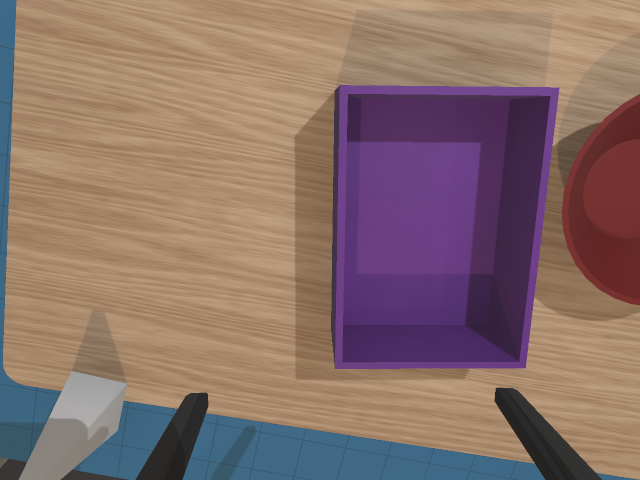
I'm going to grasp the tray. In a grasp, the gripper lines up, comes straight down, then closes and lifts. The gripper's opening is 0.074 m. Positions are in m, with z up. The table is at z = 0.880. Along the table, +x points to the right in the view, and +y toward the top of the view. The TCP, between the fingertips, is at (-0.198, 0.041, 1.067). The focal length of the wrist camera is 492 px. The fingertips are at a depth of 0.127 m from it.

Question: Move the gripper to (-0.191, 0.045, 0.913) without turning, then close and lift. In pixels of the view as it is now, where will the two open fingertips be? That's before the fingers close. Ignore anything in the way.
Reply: (276, 239) and (408, 237)

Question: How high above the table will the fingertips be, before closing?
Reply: 0.033 m

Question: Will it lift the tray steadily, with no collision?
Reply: Yes.

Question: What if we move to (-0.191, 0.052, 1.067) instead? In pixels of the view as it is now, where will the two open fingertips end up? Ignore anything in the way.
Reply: (235, 360) and (526, 356)

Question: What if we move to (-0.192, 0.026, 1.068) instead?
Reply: (234, 448) and (512, 443)
